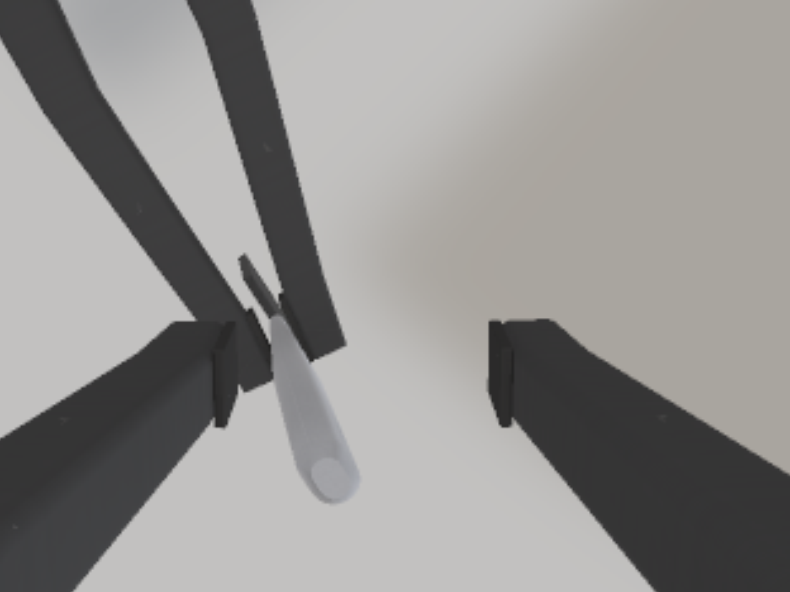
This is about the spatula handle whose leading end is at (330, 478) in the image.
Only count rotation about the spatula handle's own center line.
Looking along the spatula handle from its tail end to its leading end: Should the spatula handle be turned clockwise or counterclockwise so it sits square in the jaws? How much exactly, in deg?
7 degrees counterclockwise
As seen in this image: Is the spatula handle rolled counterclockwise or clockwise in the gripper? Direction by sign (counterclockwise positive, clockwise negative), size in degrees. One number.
7
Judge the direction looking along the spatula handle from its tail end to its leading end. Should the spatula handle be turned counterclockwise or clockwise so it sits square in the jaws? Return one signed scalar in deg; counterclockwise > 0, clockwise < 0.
7
